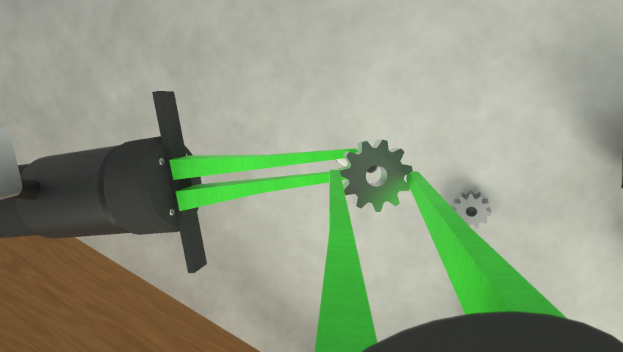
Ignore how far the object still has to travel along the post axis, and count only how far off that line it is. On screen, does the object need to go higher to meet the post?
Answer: Yes
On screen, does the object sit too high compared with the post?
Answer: No
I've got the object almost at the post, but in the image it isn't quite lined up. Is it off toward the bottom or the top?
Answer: bottom
